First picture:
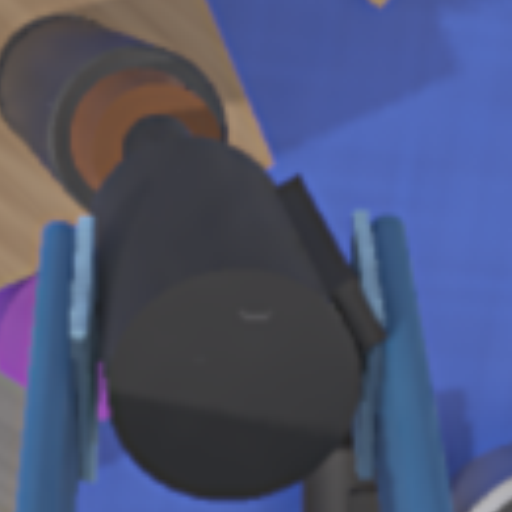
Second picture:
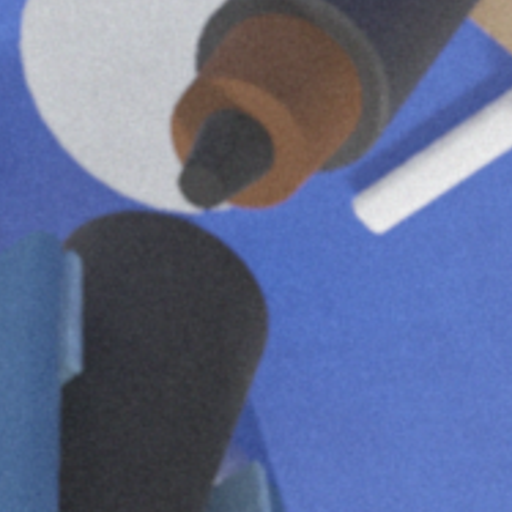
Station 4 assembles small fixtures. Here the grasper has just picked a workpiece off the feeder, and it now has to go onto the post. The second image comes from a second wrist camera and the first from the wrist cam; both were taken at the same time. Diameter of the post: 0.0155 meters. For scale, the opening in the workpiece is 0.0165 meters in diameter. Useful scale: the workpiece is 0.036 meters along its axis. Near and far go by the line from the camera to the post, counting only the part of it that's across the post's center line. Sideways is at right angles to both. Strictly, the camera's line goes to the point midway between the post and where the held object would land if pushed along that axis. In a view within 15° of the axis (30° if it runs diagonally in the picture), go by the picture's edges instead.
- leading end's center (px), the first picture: (187, 232)
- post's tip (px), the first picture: (171, 159)
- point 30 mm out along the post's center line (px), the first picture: (235, 203)
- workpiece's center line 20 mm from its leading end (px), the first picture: (210, 309)
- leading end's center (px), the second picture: (157, 305)
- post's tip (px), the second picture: (200, 188)
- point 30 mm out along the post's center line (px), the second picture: (35, 383)
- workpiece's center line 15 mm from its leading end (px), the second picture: (101, 423)
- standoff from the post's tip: 18.2 mm
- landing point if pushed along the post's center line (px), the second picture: (248, 191)
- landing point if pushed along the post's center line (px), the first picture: (153, 203)
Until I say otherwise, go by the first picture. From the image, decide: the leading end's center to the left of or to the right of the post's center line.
left
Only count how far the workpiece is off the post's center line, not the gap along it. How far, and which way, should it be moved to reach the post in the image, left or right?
1.9 mm right
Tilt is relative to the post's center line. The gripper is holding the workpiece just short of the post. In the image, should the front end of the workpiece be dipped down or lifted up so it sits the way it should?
down
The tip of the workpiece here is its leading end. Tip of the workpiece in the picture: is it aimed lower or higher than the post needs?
higher
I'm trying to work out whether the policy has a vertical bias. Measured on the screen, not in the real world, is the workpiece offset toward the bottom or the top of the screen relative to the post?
Bottom
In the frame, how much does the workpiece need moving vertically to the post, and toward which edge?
4.4 mm, toward the top edge
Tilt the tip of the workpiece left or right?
Left
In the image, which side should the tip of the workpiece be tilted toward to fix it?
Left
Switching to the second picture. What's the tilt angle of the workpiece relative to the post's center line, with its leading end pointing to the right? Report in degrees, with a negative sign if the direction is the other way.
-8
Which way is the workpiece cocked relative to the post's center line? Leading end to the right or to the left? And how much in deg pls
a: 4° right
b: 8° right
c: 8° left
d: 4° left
c
